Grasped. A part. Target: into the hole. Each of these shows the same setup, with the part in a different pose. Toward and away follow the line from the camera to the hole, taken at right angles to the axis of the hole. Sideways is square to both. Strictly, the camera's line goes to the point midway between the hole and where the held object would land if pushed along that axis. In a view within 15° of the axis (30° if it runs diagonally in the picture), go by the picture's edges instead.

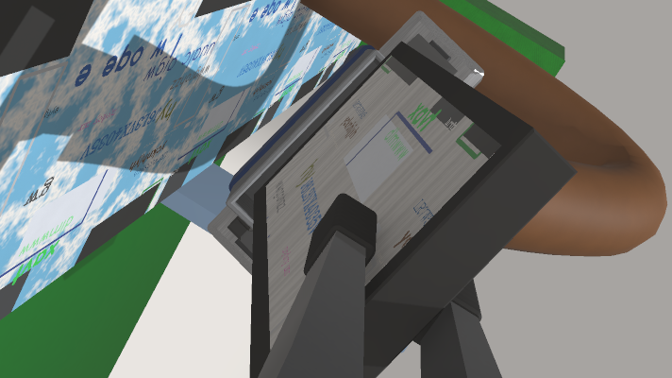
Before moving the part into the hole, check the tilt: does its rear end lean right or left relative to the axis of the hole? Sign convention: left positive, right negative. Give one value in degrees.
-2
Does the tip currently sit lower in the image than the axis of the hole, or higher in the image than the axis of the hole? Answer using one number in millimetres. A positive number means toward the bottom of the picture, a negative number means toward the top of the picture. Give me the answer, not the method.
-6.1
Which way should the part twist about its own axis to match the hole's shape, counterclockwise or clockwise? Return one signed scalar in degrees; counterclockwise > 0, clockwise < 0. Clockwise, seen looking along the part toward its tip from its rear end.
-1
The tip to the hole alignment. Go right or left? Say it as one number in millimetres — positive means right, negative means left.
-6.5
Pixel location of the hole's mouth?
(317, 142)
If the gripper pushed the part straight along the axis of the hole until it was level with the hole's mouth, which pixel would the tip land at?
(337, 124)
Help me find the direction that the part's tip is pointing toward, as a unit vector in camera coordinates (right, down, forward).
[-0.15, -0.20, 0.97]
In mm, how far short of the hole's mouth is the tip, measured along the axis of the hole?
Unclear from nearly end-on: roughly 12 to 42 mm. A side view would help.

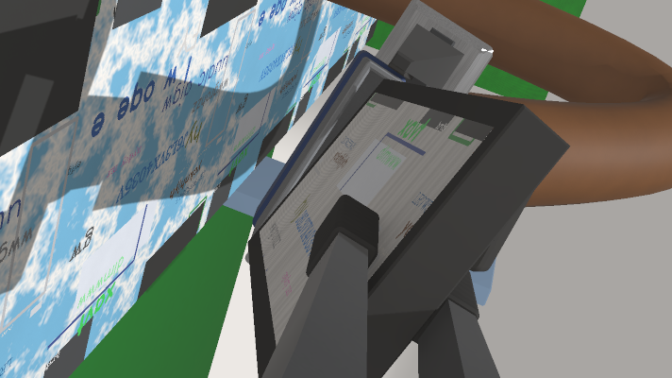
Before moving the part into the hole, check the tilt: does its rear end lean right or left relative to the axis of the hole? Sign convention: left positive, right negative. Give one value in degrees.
-6
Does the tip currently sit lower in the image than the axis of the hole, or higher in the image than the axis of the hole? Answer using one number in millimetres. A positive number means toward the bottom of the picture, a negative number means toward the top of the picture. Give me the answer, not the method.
-0.2
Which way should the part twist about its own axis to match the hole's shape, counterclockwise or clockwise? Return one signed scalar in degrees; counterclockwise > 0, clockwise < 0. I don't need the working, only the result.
8
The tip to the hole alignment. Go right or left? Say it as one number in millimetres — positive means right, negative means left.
-0.2
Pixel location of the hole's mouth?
(328, 167)
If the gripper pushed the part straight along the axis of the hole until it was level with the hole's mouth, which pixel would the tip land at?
(329, 167)
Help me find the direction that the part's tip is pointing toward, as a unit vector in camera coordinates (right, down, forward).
[-0.18, -0.08, 0.98]
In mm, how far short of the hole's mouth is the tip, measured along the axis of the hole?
Unclear from nearly end-on: roughly 1 to 29 mm. A side view would help.

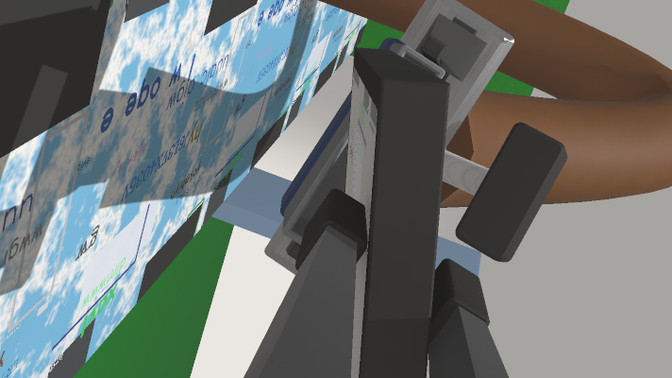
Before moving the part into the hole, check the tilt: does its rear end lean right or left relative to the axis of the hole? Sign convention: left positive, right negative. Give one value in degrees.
2
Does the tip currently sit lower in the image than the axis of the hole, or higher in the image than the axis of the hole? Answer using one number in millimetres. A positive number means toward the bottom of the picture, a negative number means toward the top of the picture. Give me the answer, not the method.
0.1
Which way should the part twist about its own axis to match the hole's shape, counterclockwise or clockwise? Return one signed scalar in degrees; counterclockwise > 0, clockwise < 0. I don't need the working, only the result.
-29
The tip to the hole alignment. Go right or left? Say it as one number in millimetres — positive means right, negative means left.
-0.1
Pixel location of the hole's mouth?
(363, 152)
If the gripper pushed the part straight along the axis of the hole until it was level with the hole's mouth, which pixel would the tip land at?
(363, 152)
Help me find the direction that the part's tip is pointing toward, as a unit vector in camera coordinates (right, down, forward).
[-0.08, -0.13, 0.99]
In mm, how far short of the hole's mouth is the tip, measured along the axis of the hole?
Unclear from nearly end-on: roughly 0 to 26 mm. A side view would help.

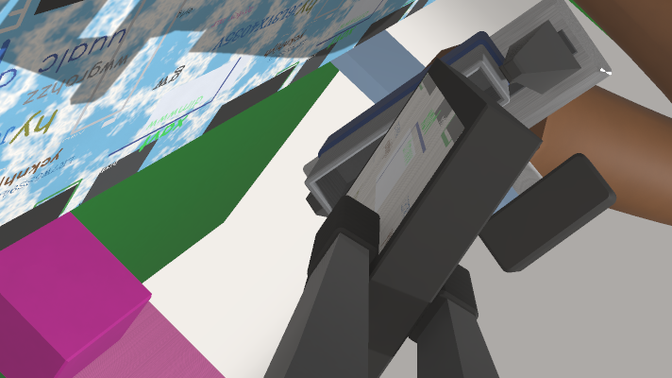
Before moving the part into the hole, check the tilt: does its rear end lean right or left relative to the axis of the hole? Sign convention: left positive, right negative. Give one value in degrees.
-4
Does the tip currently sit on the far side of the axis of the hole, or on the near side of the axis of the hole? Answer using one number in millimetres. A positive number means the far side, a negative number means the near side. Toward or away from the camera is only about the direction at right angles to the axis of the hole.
2.7
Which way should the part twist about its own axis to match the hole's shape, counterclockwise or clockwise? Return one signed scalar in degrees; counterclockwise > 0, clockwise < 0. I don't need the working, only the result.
-20
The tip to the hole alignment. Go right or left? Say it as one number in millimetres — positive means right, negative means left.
2.4
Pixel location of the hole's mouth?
(404, 142)
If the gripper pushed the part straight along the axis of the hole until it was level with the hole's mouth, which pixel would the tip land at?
(394, 147)
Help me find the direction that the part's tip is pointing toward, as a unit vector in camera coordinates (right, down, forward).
[-0.01, -0.13, 0.99]
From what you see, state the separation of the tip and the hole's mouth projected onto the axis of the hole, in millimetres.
7.0

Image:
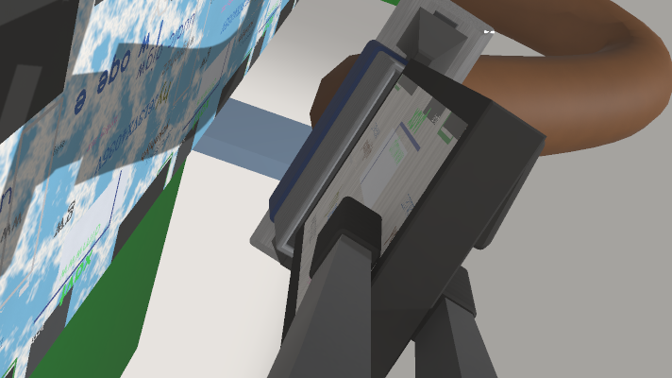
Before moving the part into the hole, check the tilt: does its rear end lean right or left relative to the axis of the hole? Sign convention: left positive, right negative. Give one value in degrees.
2
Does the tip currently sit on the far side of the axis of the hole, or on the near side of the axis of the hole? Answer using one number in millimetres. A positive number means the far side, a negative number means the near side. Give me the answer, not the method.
-4.0
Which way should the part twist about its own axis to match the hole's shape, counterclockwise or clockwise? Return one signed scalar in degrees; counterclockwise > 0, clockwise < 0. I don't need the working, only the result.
1
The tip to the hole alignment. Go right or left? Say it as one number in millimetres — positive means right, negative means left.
-5.4
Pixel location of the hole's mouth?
(355, 169)
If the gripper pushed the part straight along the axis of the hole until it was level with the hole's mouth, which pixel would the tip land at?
(365, 151)
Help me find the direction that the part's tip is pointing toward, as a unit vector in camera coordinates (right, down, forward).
[-0.08, -0.13, 0.99]
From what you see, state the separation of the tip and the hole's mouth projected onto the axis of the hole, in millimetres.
5.9

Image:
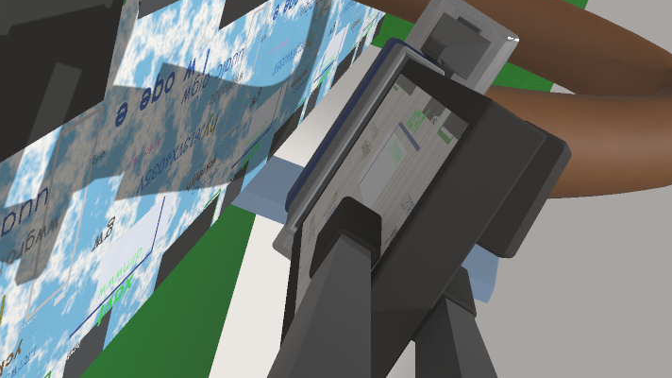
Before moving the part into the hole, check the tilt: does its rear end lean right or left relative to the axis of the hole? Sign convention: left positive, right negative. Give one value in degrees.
0
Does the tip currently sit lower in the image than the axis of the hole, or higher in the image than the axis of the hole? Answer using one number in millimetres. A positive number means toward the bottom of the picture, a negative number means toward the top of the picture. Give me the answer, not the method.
0.0
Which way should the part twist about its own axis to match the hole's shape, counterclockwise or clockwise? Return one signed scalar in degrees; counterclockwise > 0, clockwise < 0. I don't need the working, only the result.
0
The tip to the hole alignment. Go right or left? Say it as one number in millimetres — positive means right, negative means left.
0.0
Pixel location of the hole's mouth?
(364, 151)
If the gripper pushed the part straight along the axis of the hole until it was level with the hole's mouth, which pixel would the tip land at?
(364, 151)
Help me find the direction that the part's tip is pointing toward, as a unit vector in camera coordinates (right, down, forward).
[-0.08, -0.13, 0.99]
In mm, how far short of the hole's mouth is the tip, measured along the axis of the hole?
Unclear from nearly end-on: roughly 3 to 32 mm. A side view would help.

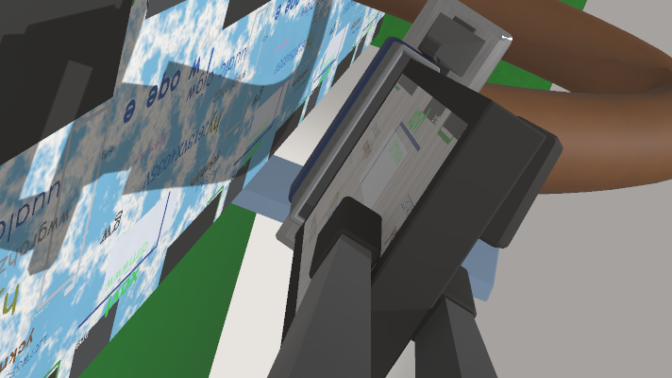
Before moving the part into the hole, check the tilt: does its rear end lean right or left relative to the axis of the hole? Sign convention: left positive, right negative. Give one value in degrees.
0
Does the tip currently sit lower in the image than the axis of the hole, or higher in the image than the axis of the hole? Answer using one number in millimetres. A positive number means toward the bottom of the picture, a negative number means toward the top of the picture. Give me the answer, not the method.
0.0
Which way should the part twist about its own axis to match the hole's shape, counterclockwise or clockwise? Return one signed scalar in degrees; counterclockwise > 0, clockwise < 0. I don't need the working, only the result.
0
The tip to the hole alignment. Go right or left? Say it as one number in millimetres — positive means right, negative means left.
0.0
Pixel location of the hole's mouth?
(364, 144)
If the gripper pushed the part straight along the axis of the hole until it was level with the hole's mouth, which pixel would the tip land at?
(364, 144)
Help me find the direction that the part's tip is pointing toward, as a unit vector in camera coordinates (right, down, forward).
[-0.08, -0.13, 0.99]
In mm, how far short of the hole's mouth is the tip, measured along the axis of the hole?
Unclear from nearly end-on: roughly 18 to 48 mm. A side view would help.

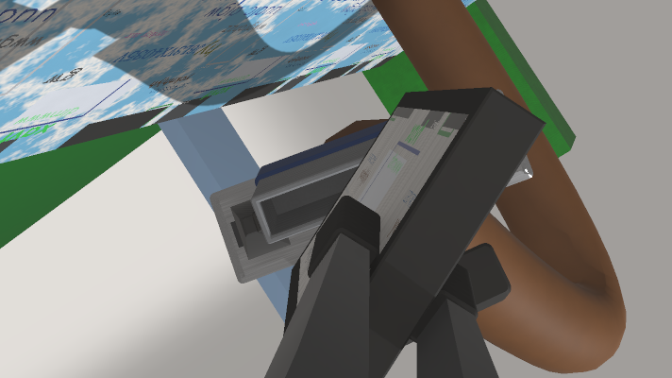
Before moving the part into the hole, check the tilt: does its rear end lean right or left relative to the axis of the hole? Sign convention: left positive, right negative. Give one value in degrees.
-1
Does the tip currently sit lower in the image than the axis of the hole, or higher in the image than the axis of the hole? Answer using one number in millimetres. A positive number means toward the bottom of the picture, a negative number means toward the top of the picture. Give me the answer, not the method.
0.2
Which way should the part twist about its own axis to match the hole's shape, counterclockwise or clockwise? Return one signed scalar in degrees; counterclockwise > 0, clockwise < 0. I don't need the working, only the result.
-37
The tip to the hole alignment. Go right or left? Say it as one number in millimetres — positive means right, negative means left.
0.0
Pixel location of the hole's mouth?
(362, 184)
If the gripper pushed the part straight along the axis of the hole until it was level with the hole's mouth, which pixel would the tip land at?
(362, 184)
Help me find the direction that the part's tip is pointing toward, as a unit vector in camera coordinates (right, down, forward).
[-0.09, -0.03, 1.00]
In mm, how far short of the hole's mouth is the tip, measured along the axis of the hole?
Unclear from nearly end-on: roughly 3 to 31 mm. A side view would help.
